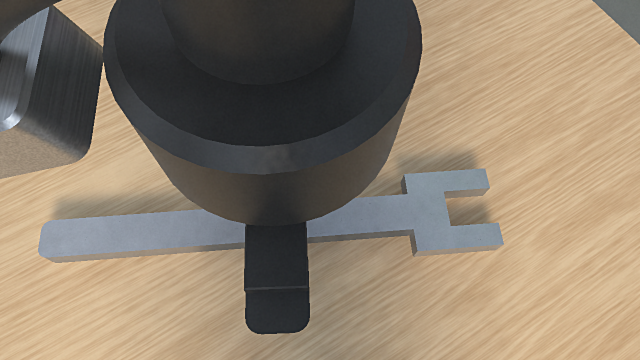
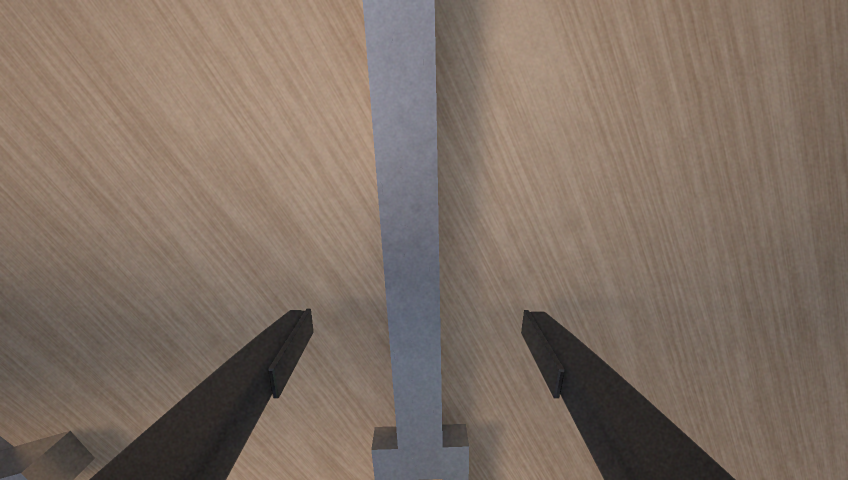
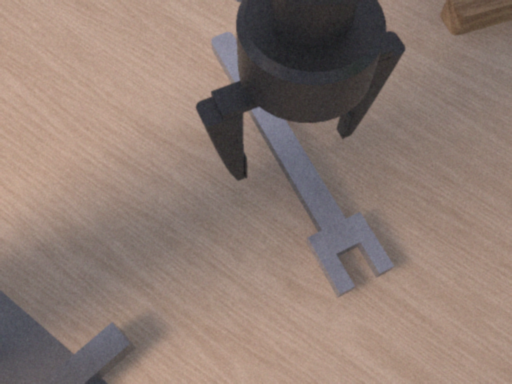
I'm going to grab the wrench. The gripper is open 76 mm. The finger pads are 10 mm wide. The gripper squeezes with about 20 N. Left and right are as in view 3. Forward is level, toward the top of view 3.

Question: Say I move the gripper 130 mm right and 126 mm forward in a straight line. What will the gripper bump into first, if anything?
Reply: The wrench
